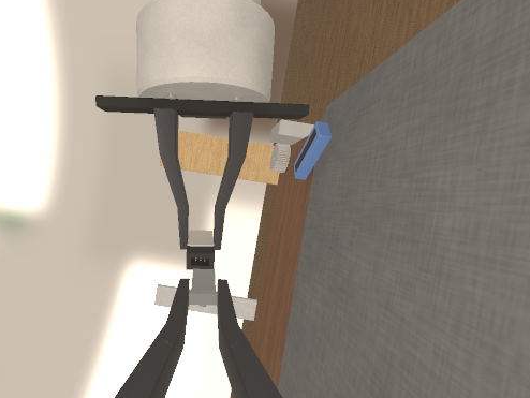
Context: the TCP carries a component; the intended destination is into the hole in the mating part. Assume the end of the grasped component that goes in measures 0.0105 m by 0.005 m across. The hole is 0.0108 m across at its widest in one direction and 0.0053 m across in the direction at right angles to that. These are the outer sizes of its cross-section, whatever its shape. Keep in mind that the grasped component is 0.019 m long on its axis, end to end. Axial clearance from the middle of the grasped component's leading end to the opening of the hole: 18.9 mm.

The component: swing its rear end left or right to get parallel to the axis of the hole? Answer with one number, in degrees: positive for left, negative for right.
-1

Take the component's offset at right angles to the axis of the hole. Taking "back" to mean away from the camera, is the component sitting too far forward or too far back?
too far forward

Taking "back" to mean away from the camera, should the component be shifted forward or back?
back

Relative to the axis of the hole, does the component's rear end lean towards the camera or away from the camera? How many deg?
towards, 1°

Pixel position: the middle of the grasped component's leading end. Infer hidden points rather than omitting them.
(203, 273)

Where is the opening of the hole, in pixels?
(200, 261)

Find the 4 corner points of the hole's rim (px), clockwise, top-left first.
(190, 257), (209, 257), (209, 265), (190, 265)

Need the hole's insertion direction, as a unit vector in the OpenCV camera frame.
[-0.03, -0.32, 0.95]

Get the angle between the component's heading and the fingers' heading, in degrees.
0°

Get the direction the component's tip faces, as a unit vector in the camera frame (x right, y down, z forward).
[-0.01, -0.30, 0.96]

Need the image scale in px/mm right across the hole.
1.7

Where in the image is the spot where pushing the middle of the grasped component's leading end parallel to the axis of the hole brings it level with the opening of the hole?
(203, 253)

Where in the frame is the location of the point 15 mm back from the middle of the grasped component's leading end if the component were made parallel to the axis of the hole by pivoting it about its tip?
(203, 293)
